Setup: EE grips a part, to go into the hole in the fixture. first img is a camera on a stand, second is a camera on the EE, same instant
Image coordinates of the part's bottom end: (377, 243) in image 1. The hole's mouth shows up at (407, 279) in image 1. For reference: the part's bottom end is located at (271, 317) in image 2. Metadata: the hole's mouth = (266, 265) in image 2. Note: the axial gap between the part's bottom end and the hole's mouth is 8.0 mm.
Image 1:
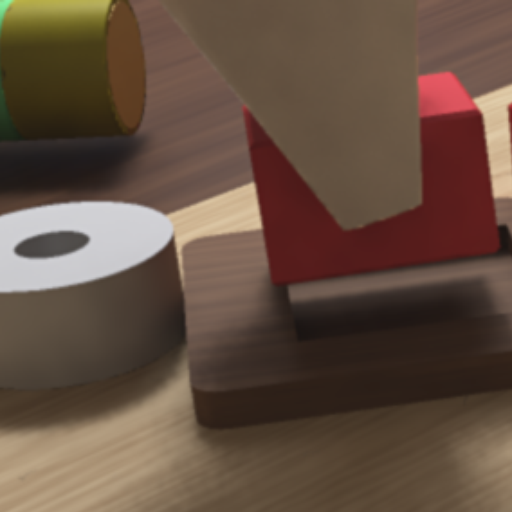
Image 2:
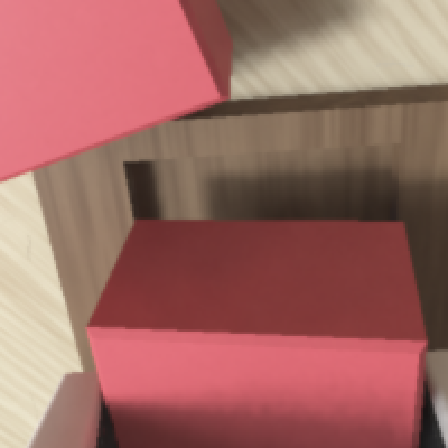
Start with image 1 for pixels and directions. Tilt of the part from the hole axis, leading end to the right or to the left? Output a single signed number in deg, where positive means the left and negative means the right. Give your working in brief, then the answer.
Leading end at (377, 243)
10 mm back along its center line: (369, 190)
If it were straight, that would be at (371, 191)
The difference has a component of 1.7 px to the left
At about 5.52 px/mm, that's 1.7 / 5.52 = 0.3 mm
Its tail end leans asin(0.3 / 10) = 2° that way, so its leading end points to the right
So: -2
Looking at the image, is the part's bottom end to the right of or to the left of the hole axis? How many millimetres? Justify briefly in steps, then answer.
Leading end at (377, 243), hole at (407, 279)
Gap along the axis ≈ 8.0 mm
Pushed straight in, it lands at (382, 283)
Its miss has a component of 26.0 px to the left
Scale that way ≈ 5.4 px/mm
Offset = 26.0 / 5.4 = 4.8 mm
So: left, 4.8 mm
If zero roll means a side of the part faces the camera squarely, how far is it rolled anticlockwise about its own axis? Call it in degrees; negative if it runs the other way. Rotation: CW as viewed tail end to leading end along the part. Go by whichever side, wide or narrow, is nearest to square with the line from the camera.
3
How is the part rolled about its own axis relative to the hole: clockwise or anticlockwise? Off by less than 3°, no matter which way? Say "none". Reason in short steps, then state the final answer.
Across its leading end, its midline runs from (273, 259) to (480, 227)
Matched to the hole, that would run from (273, 259) to (480, 227)
So it's rolled about 0°
So: none
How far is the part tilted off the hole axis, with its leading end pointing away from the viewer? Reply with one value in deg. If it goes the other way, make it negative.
-6
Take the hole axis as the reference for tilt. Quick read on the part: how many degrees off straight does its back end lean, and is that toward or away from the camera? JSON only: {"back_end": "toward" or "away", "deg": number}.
{"back_end": "away", "deg": 6}
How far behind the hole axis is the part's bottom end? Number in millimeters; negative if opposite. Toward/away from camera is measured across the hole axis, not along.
-0.5
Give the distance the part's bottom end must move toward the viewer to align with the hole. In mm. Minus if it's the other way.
-0.5
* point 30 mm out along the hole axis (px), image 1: (390, 124)
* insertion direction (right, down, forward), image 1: [0.08, 0.88, 0.46]
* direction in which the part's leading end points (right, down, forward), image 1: [0.12, 0.92, 0.36]
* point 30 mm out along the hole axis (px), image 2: (274, 402)
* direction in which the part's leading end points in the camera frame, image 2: [0.16, -0.48, 0.86]
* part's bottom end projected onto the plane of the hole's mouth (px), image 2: (269, 287)
